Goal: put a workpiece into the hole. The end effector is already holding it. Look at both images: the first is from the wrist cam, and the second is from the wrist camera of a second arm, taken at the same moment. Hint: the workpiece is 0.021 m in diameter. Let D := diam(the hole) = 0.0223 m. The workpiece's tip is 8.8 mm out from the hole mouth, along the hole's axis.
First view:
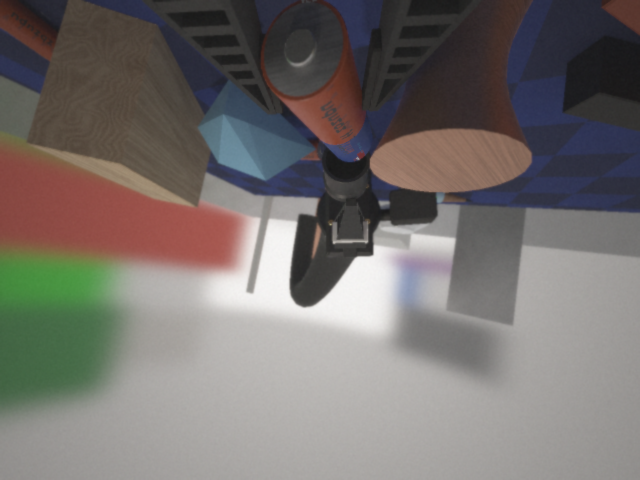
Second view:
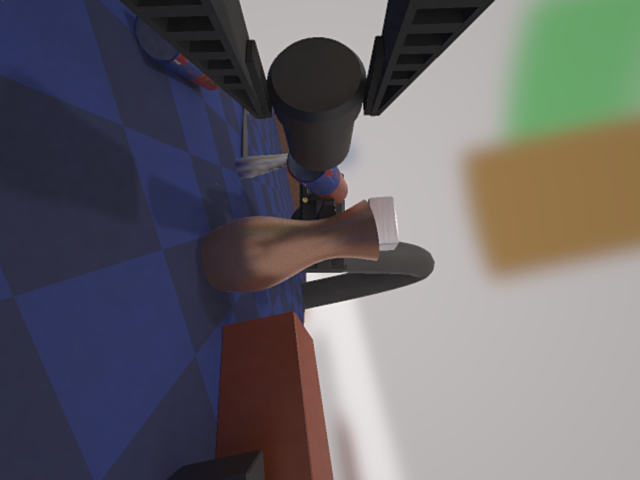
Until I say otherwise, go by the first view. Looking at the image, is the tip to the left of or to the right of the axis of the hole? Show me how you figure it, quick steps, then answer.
Tip at (351, 140), hole at (346, 159)
Gap along the axis ≈ 8.8 mm
Pushed straight in, it lands at (351, 149)
Its miss has a component of 4.5 px to the right
Scale that way ≈ 1.85 px/mm
Offset = 4.5 / 1.85 = 2.4 mm
Answer: Right
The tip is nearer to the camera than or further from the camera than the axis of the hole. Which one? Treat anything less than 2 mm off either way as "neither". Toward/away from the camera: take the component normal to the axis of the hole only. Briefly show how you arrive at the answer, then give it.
The first view: tip at (351, 140), hole at (346, 159)
The second view: tip at (307, 160), hole at (319, 143)
Let g be the gap along the axis, d the offset away from the first view's camera, and s the offset to the right in the first view
s ≈ 2.5 mm
In the first view it looks 9.0 mm out along the axis: 0.42 g + 0.91 d - 0.02 s = 9.0
In the second view it looks 7.1 mm out along the axis: 0.56 g + 0.02 d + 0.83 s = 7.1
Solving: g = 8.8 mm, d = 5.9 mm
Answer: Further
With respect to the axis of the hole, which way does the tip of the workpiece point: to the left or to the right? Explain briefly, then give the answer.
Tip at (351, 140)
50 mm back along its center line: (325, 93)
If it were straight, that would be at (356, 51)
The difference has a component of 29.9 px to the left
At about 3.34 px/mm, that's 29.9 / 3.34 = 9.0 mm
Its rear end leans asin(9.0 / 50) = 10° that way, so its tip points to the right
Answer: Right
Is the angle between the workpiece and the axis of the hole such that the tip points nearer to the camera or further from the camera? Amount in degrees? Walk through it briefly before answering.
Tip at (351, 140)
50 mm back along its center line: (325, 93)
If it were straight, that would be at (356, 51)
The difference has a component of 34.9 px nearer to the camera
At about 3.06 px/mm, that's 34.9 / 3.06 = 11.4 mm
Its rear end leans asin(11.4 / 50) = 13° that way, so its tip points further from the camera
Answer: 13° further
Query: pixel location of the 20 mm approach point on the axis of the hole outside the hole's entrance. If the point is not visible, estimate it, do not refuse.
(346, 140)
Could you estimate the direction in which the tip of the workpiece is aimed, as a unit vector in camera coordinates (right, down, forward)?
[0.29, -0.12, 0.95]
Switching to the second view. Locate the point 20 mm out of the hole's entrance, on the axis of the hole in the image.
(320, 166)
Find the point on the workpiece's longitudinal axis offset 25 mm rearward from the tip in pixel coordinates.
(320, 174)
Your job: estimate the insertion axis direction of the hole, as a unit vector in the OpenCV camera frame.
[-0.02, -0.20, -0.98]
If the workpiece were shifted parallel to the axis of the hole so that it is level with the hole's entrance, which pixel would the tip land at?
(305, 149)
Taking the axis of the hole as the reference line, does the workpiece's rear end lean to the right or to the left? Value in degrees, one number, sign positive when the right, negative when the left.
13
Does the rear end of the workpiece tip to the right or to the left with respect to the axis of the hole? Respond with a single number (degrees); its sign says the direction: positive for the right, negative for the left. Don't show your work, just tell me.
13
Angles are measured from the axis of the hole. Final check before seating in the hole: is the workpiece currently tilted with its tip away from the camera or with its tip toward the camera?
It is tilted with its tip 10° toward the camera.
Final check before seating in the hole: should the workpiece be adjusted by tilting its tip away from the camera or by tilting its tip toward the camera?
It should be adjusted by tilting its tip 10° away from the camera.
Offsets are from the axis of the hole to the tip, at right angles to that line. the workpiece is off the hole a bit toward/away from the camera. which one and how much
toward, 2.3 mm
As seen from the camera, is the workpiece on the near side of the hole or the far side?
near
